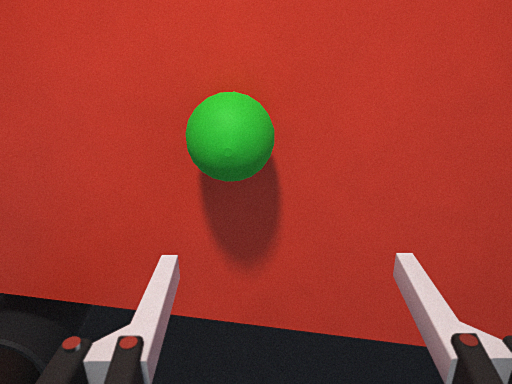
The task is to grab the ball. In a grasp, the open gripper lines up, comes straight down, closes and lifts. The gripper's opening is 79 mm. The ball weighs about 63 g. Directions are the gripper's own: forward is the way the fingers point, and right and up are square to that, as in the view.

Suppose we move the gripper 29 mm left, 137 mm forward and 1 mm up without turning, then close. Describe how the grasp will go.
It's held firmly, and lifts cleanly.

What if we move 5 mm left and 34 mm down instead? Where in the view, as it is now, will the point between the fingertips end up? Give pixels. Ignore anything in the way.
(272, 336)

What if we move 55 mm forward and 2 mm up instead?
(279, 196)

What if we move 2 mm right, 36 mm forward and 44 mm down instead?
(284, 298)

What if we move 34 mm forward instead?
(281, 220)

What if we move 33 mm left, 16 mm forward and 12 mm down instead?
(202, 268)

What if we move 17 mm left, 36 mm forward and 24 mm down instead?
(244, 265)

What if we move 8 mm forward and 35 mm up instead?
(286, 167)

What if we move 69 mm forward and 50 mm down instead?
(277, 269)
